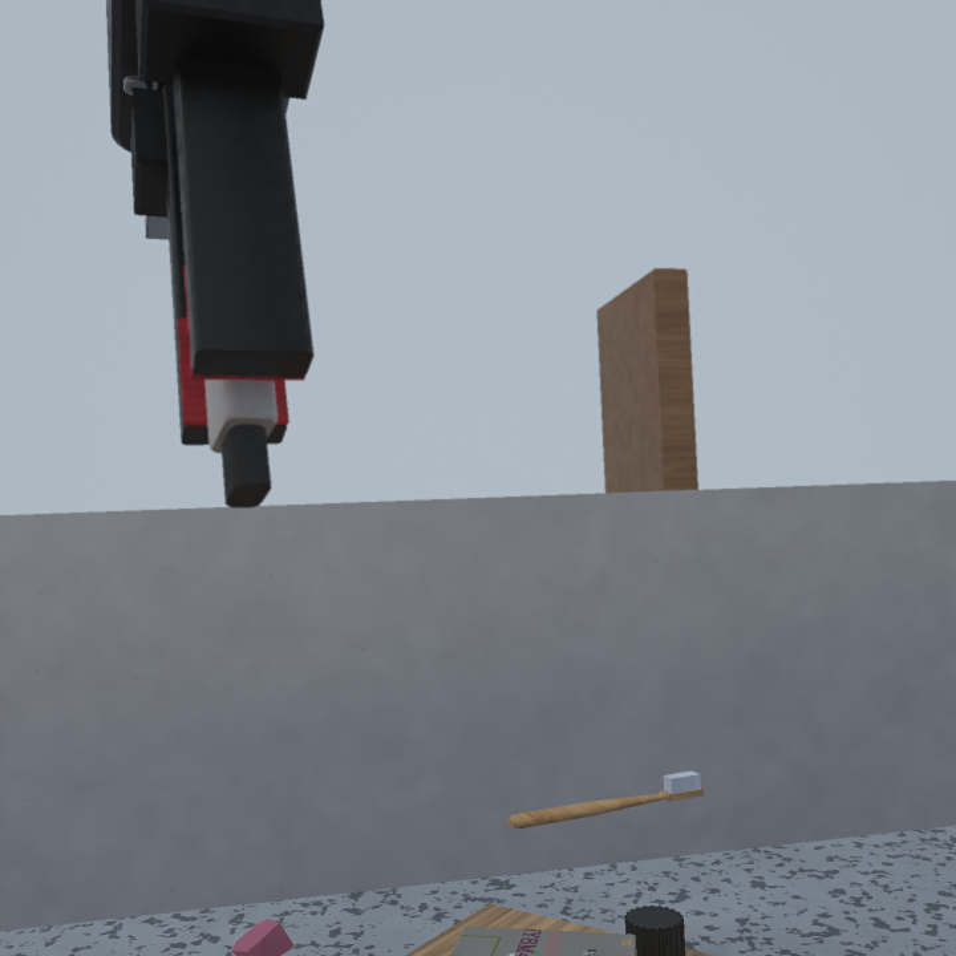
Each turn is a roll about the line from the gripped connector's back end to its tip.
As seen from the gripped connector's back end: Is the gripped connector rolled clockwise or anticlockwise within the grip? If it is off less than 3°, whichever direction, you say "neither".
Anticlockwise

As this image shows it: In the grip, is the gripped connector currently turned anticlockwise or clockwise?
Clockwise

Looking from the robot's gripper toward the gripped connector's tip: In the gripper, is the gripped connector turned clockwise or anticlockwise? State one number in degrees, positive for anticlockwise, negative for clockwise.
+6
